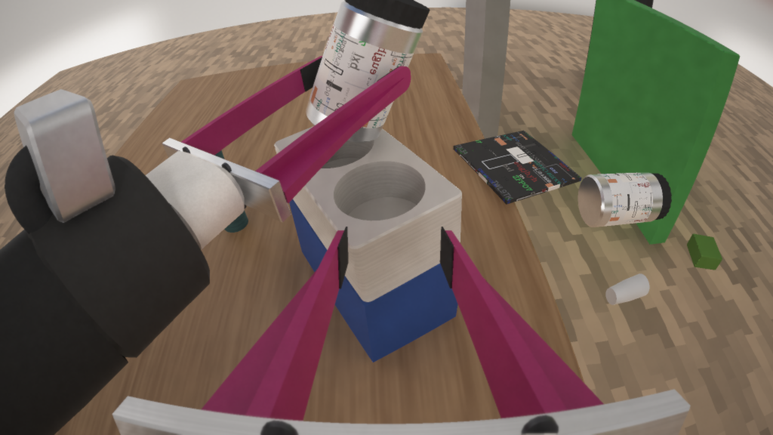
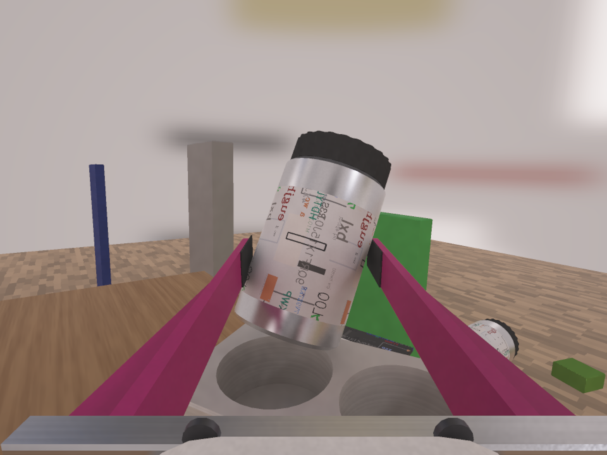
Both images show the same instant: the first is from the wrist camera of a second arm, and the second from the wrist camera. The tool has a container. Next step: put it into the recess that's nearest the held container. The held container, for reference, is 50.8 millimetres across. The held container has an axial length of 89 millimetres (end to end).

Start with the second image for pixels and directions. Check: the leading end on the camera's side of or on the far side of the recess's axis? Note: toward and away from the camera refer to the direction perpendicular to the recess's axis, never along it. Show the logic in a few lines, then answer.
The second image: leading end at (285, 330), recess at (275, 366)
The first image: leading end at (342, 123), recess at (335, 145)
Let g be the gap along the axis, d the offset away from the second image's camera, and s the offset to the right in the second image
s ≈ 4.8 mm
In the second image it looks 15.3 mm out along the axis: 0.82 g + 0.58 d - 0.01 s = 15.3
In the first image it looks 7.4 mm across the axis (right is positive): 0.66 d + 0.75 s = 7.4
Solving: g = 14.6 mm, d = 5.8 mm
So: Far side
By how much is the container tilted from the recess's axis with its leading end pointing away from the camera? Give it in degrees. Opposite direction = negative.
-19
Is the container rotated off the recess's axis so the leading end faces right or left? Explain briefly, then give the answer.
Leading end at (285, 330)
50 mm back along its center line: (319, 228)
If it were straight, that would be at (283, 224)
The difference has a component of 37.5 px right
At about 2.18 px/mm, that's 37.5 / 2.18 = 17.2 mm
Its tail end leans asin(17.2 / 50) = 20° that way, so its leading end points left
So: Left
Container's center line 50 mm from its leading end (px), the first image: (368, 53)
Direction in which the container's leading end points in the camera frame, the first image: [-0.35, 0.74, 0.57]
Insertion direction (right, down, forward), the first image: [0.10, 0.72, 0.68]
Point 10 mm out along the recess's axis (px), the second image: (274, 346)
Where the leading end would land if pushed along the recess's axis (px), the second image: (285, 358)
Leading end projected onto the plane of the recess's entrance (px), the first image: (346, 141)
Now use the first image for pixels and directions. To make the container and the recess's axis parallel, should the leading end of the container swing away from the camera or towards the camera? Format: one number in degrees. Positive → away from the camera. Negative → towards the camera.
1
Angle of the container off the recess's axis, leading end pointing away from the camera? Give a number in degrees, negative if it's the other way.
-1
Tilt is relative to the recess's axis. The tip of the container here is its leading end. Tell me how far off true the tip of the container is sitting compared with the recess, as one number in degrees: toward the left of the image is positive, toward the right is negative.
27°
